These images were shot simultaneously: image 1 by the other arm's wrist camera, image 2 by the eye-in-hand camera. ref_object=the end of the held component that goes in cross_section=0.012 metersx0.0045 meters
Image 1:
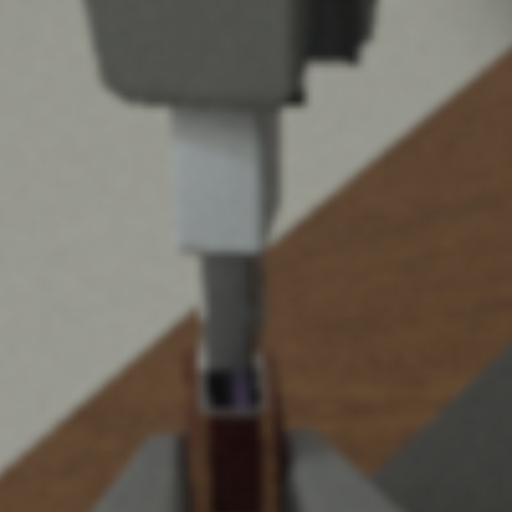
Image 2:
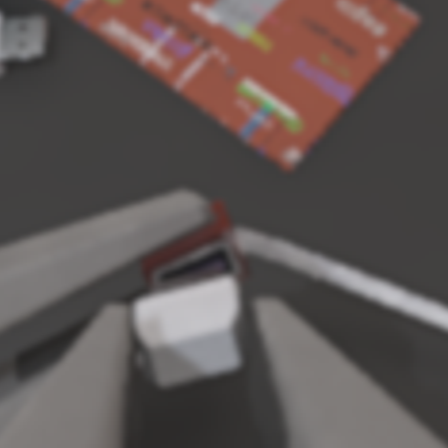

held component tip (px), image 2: (187, 288)
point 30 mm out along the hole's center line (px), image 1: (222, 82)
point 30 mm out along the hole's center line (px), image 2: (204, 333)
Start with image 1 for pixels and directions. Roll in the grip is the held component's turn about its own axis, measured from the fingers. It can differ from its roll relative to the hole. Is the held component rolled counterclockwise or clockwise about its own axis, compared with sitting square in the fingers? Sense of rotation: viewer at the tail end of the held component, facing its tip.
counterclockwise
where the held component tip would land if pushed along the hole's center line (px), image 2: (186, 280)
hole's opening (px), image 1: (231, 381)
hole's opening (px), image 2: (196, 273)
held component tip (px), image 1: (235, 345)
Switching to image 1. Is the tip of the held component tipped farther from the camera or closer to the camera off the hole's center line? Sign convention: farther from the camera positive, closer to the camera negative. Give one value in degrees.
0
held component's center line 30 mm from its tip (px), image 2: (194, 353)
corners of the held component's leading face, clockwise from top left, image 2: (148, 285), (219, 266), (225, 292), (156, 310)
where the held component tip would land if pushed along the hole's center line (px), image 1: (236, 389)
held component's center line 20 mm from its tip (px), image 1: (229, 144)
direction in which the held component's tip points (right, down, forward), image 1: [0.04, 0.87, 0.49]
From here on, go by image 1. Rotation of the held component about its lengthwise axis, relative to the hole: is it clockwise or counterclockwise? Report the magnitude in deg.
clockwise, 10 degrees
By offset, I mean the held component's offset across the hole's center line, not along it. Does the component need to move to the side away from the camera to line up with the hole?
Yes
